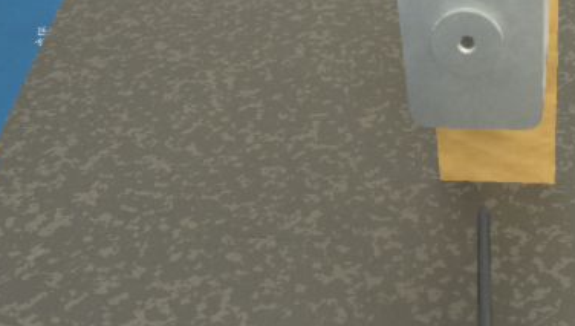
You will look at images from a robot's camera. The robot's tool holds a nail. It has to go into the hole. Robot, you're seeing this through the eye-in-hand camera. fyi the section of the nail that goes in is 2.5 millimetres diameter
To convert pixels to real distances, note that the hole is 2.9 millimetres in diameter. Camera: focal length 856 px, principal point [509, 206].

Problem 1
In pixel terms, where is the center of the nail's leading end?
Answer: [483, 203]
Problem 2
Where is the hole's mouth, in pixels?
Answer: [467, 44]
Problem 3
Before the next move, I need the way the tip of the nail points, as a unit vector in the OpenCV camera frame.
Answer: [-0.03, -0.66, 0.75]
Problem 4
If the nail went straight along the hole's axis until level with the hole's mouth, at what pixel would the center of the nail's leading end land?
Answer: [494, 123]
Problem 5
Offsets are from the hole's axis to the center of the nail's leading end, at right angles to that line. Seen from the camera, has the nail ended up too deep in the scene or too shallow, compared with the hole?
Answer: Too deep
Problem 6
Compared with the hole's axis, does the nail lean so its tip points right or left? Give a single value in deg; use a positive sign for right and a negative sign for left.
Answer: -6
